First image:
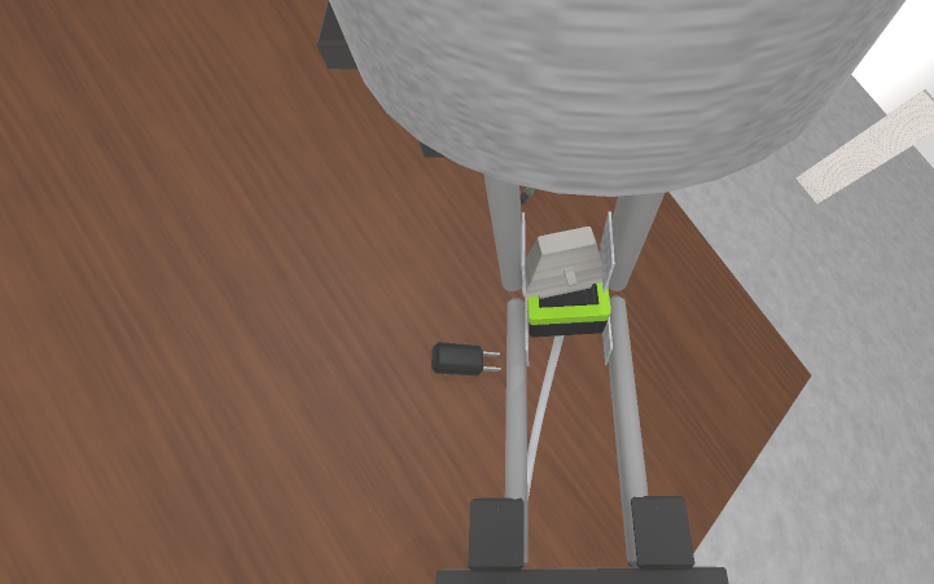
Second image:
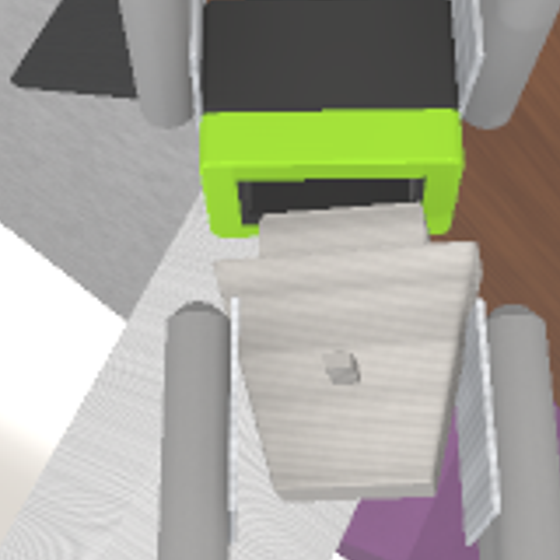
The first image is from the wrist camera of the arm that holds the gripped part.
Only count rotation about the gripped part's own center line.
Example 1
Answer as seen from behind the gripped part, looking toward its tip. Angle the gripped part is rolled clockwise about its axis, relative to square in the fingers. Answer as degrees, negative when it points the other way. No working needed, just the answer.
-13
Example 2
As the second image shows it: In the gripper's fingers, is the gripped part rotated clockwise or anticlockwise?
Anticlockwise
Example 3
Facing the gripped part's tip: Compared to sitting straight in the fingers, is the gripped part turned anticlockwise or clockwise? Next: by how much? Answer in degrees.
13 degrees clockwise
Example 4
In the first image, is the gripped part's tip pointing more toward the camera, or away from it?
Away
